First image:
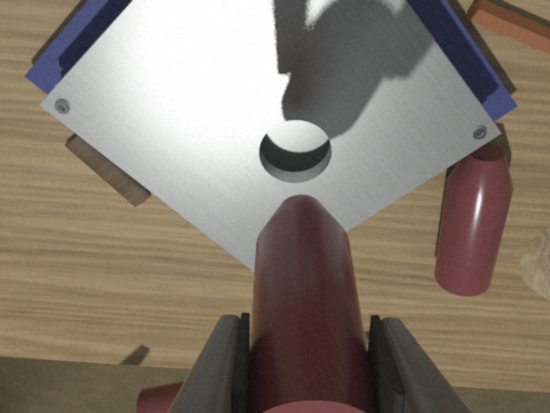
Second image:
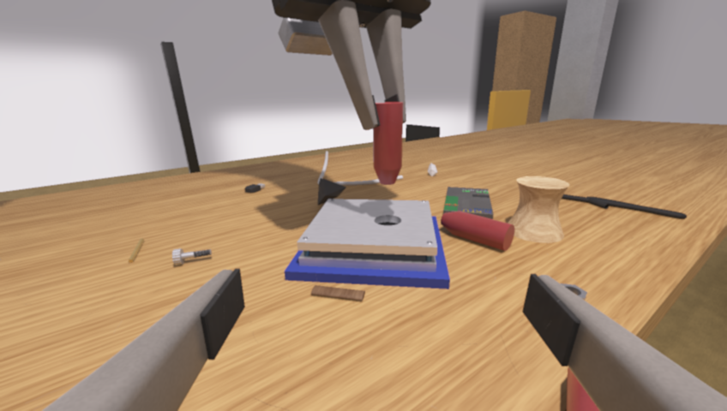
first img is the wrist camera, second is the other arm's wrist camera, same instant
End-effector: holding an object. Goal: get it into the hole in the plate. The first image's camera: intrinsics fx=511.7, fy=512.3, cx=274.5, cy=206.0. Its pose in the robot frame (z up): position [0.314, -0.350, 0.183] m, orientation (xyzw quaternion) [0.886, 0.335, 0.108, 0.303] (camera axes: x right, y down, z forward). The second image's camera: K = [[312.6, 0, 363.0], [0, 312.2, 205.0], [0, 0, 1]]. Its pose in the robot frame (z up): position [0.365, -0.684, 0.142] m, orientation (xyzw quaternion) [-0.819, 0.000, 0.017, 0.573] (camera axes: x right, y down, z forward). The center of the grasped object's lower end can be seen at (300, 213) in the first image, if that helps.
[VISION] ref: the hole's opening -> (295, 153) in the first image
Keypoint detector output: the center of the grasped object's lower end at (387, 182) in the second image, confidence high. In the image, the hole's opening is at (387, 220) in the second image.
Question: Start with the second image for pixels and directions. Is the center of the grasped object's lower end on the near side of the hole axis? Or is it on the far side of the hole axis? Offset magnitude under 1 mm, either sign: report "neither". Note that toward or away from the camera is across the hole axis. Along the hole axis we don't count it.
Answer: Far side
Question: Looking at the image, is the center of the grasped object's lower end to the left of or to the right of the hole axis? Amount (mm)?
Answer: 0 mm
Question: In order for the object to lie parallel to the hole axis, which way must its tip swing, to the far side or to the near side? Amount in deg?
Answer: Far side, 0.1 deg
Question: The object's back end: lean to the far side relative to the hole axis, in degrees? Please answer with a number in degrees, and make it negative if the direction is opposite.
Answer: +0.1
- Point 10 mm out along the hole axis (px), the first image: (295, 168)
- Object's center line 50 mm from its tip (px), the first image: (308, 358)
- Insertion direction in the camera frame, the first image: [0.01, -0.61, 0.79]
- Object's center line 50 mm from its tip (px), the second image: (387, 125)
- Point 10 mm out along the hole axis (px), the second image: (387, 210)
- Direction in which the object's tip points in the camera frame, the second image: [0.02, 0.94, 0.34]
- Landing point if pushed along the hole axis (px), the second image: (387, 219)
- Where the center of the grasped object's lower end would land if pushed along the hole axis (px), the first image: (297, 150)
